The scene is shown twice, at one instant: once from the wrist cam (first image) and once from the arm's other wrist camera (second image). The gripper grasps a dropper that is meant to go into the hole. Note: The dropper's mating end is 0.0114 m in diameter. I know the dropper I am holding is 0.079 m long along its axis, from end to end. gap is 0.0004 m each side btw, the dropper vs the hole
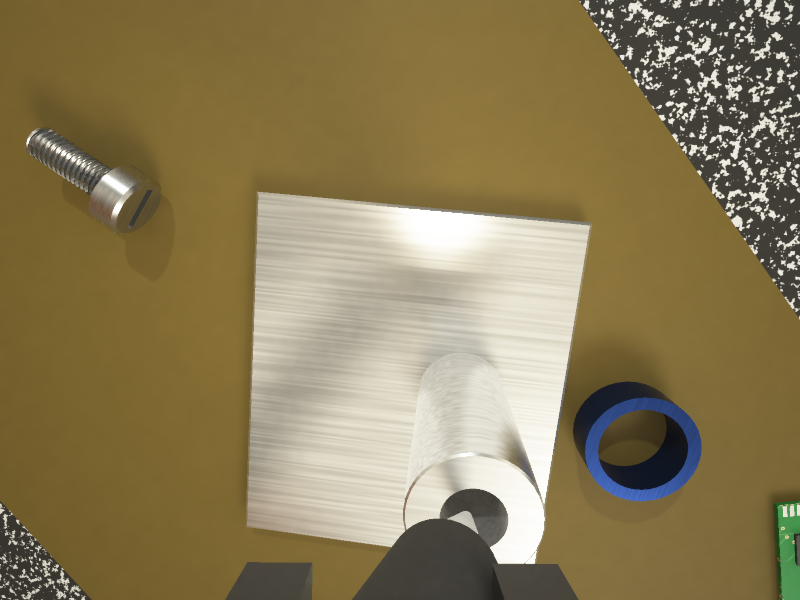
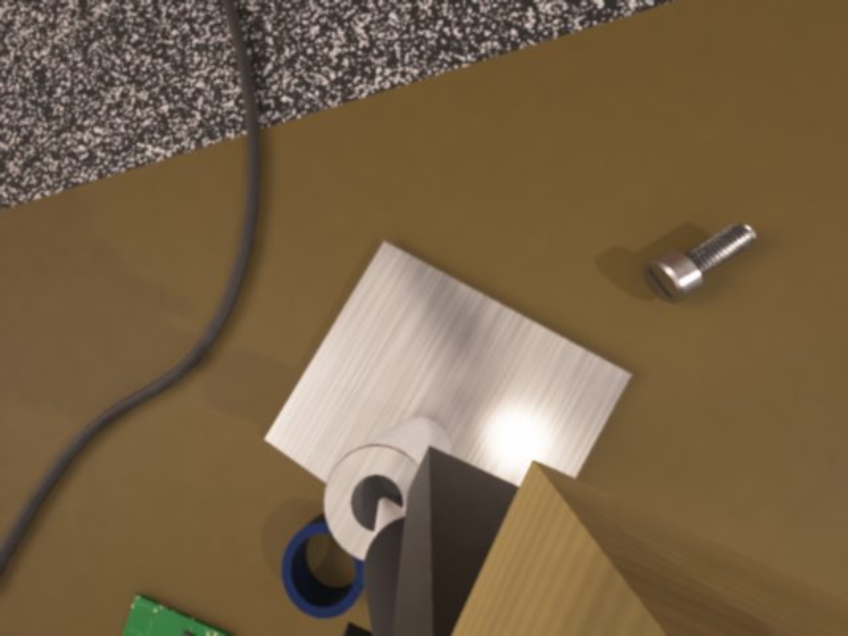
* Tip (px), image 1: (465, 517)
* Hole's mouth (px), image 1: (473, 519)
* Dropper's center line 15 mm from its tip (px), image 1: (455, 546)
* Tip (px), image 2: (384, 503)
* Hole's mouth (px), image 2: (376, 502)
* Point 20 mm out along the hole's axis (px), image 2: (346, 541)
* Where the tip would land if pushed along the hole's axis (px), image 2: (386, 500)
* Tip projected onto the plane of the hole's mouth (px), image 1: (465, 510)

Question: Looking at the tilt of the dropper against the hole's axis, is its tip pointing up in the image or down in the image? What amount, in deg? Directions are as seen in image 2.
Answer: 1 degree up

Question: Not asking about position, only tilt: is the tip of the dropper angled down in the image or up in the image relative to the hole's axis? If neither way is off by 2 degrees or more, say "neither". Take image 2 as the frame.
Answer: neither

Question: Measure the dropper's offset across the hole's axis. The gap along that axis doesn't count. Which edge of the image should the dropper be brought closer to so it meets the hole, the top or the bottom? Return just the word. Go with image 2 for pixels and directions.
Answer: bottom

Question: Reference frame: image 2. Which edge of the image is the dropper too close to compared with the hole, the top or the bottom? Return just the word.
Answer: top

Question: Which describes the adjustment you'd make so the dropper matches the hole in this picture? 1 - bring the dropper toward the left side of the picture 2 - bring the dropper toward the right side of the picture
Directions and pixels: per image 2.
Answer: 1

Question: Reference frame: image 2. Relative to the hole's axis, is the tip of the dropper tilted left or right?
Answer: Left

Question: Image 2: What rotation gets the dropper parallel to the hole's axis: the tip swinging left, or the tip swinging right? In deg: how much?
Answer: 22 degrees right

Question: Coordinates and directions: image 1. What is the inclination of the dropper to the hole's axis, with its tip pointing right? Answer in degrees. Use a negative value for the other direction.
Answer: +7

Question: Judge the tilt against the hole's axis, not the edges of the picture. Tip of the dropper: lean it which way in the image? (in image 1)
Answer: Left
